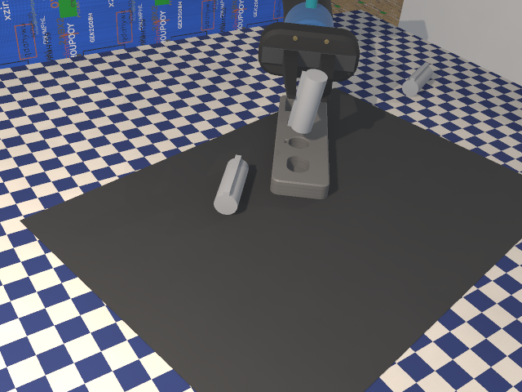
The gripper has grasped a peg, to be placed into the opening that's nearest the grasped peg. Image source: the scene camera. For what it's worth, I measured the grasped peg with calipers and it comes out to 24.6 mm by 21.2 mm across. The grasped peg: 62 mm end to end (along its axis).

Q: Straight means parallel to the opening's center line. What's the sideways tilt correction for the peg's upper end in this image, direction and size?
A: Left, 7°

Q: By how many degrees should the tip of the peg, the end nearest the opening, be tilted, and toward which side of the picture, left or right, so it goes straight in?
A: 7° to the right

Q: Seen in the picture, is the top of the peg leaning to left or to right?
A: right

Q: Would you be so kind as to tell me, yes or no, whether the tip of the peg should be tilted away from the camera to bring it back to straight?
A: No

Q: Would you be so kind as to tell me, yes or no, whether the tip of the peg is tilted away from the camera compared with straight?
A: Yes
